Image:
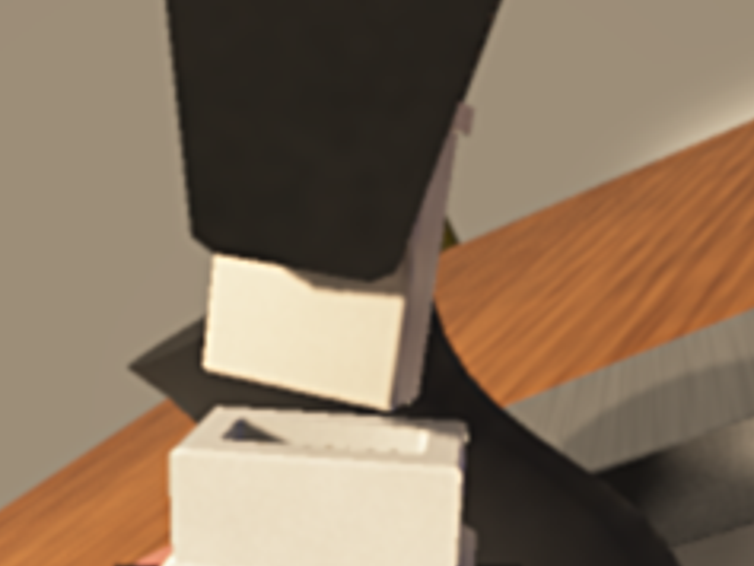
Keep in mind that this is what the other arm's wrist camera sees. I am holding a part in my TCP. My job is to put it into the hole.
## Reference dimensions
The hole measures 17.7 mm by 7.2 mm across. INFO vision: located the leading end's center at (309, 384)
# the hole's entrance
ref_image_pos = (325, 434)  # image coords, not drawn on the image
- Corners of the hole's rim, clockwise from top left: (238, 417), (428, 429), (423, 453), (217, 440)
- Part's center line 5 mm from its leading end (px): (317, 324)
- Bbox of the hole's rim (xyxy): [217, 417, 428, 453]
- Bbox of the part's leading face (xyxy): [200, 361, 418, 411]
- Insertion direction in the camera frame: [-0.01, 0.96, 0.29]
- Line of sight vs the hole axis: 73°
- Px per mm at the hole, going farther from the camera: 3.4
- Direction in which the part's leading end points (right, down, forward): [-0.13, 0.96, 0.24]
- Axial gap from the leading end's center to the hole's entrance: 6 mm
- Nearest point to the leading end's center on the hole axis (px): (326, 373)

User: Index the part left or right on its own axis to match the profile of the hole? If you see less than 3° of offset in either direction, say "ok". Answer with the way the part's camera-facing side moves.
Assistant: Right

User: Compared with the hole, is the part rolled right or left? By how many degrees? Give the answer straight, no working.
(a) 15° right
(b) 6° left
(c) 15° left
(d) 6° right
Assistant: c

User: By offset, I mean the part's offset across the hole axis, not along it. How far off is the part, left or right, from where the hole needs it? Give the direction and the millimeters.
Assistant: 1 mm left

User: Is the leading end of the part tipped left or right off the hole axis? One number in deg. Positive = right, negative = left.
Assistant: -7

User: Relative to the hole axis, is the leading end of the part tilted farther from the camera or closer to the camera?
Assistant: Closer

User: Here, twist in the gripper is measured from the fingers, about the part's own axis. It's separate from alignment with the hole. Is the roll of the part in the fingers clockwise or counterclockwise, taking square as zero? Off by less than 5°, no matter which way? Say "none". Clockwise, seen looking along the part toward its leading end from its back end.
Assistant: Clockwise

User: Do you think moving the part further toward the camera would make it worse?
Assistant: Yes
